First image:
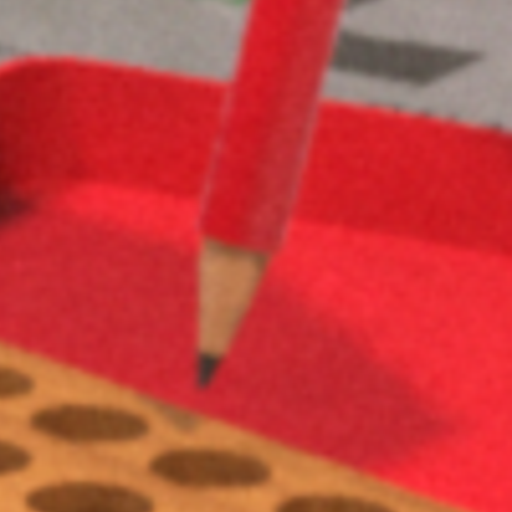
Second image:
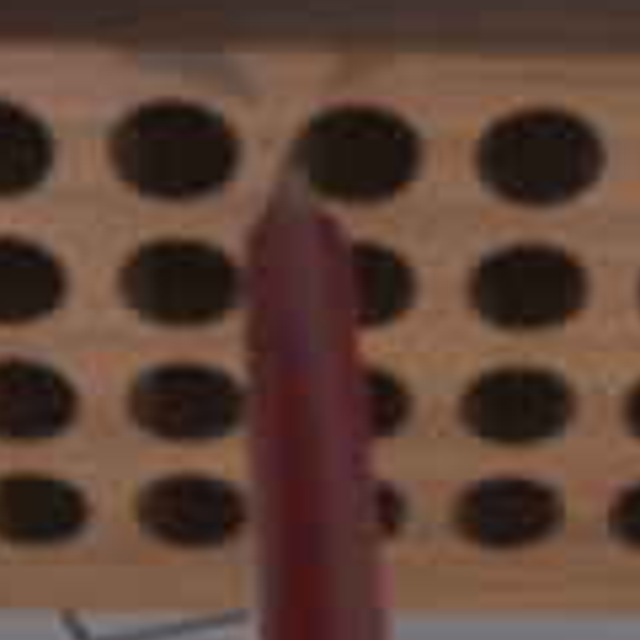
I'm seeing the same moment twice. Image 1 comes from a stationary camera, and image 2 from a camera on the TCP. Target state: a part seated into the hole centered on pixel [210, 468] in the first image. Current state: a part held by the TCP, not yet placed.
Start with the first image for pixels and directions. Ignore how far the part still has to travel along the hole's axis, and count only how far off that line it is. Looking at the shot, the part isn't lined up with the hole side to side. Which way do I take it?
Right
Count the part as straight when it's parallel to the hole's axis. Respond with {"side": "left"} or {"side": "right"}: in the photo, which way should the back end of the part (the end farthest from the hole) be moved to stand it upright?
{"side": "left"}
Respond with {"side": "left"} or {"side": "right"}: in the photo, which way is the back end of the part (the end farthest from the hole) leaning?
{"side": "right"}
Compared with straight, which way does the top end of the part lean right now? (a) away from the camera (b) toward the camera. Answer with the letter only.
a
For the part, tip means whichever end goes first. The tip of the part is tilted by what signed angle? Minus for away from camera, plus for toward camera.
+5°
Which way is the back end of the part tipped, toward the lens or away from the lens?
Away from the lens
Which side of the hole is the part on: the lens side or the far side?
the far side
